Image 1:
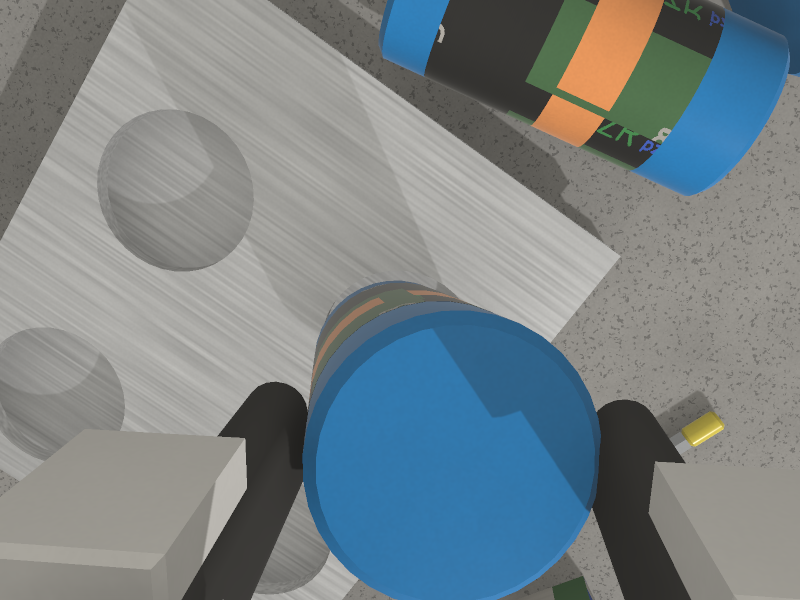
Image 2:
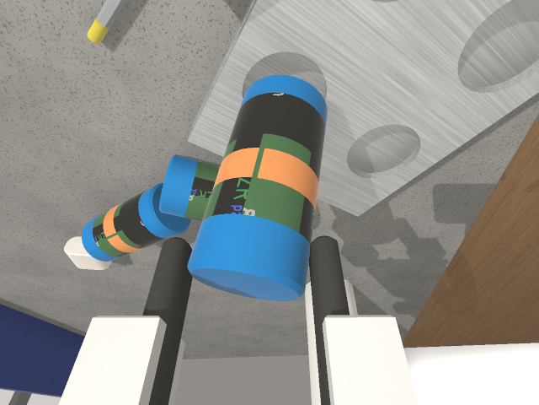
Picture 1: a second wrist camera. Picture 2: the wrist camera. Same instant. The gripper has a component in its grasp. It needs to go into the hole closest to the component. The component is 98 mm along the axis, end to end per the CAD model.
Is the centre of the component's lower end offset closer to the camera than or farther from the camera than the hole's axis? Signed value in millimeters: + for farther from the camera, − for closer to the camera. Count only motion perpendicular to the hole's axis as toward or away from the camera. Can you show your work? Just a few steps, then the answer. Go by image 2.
Image 2: leading end at (284, 109), hole at (284, 95)
Image 1: leading end at (394, 359), hole at (398, 347)
Let g be the gap along the axis, d the offset away from image 2's camera, and s the offset to the right in image 2
s ≈ 0.0 mm
In image 2 it looks 7.3 mm out along the axis: 0.5 g + 0.87 d = 7.3
In image 1 it looks 3.8 mm out along the axis: 0.32 g - 0.91 d + 0.27 s = 3.8
Solving: g = 13.6 mm, d = 0.6 mm
Answer: 0.6
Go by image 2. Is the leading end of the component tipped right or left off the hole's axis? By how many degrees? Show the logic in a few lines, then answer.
Leading end at (284, 109)
50 mm back along its center line: (267, 185)
If it were straight, that would be at (287, 173)
The difference has a component of 21.1 px left
At about 2.19 px/mm, that's 21.1 / 2.19 = 9.6 mm
Its rear end leans asin(9.6 / 50) = 11° that way, so its leading end points right
Answer: right, 11 degrees
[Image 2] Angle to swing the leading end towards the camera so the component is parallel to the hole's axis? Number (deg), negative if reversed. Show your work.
If it were straight, the component would be seen about 33° from end-on
It's seen about 43° from end-on
Its rear end leans 43 - 33 = 10° farther from the camera, so its leading end points closer to the camera
Answer: -10
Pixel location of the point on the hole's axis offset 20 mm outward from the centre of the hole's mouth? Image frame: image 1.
(392, 369)
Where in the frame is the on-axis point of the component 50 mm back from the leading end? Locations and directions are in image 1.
(417, 396)
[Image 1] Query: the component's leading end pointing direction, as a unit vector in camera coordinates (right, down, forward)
[-0.11, -0.08, 0.99]
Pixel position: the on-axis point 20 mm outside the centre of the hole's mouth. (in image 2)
(285, 115)
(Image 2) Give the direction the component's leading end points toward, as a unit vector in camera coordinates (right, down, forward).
[0.19, -0.86, 0.47]
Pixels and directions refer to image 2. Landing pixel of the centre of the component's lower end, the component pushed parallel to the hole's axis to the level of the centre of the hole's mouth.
(284, 96)
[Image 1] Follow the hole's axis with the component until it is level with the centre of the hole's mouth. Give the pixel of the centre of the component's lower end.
(398, 345)
